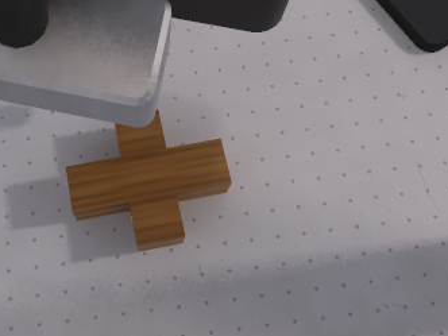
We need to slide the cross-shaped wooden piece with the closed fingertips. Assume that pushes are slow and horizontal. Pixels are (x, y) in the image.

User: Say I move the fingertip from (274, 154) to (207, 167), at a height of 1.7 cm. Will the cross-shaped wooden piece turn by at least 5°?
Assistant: No.
